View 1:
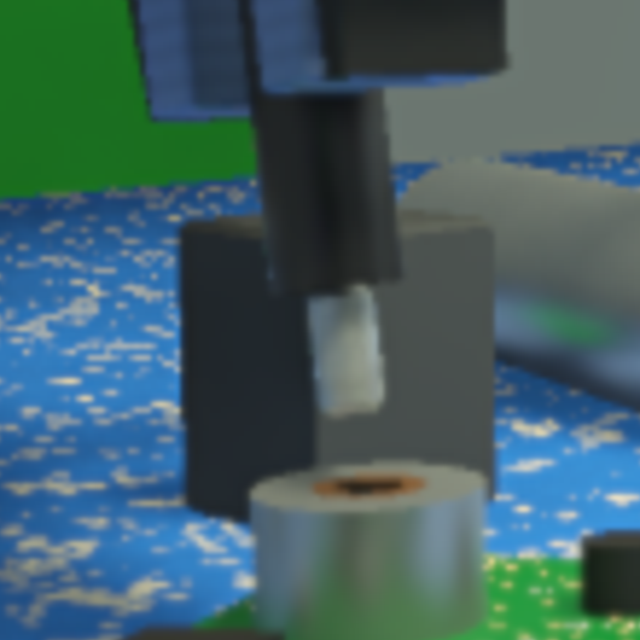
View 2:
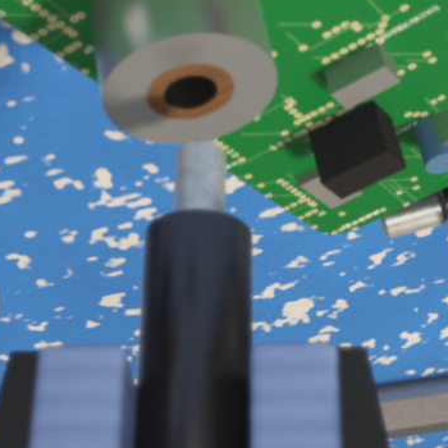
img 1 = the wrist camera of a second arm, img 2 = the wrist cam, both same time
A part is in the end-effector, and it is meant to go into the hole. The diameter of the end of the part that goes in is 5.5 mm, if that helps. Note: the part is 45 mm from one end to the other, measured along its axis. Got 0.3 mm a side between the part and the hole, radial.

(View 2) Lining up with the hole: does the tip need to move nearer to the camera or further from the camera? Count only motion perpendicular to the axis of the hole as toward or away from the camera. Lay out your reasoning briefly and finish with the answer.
View 2: tip at (201, 149), hole at (190, 92)
View 1: tip at (353, 413), hole at (369, 486)
Let g be the gap along the axis, d the offset away from view 2's camera, and s the offset to the right in view 2
s ≈ -0.1 mm
In view 2 it looks 6.3 mm out along the axis: 0.8 g + 0.6 d = 6.3
In view 1 it looks 6.4 mm out along the axis: 0.98 g - 0.12 d - 0.17 s = 6.4
Solving: g = 6.7 mm, d = 1.6 mm
Final answer: Nearer
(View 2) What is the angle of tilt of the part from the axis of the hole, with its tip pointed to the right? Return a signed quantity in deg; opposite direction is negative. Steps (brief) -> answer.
Tip at (201, 149)
30 mm back along its center line: (194, 409)
If it were straight, that would be at (250, 404)
The difference has a component of 55.8 px to the left
At about 10.48 px/mm, that's 55.8 / 10.48 = 5.3 mm
Its tail end leans asin(5.3 / 30) = 10° that way, so its tip points to the right
Final answer: 10
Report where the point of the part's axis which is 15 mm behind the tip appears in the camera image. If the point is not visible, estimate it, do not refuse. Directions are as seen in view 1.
(333, 241)
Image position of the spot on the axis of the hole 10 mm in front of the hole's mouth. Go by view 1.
(367, 373)
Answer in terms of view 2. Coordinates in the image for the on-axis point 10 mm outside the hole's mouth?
(205, 166)
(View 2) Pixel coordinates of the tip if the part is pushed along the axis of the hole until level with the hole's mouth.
(191, 100)
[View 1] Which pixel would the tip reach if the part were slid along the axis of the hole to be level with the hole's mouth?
(354, 489)
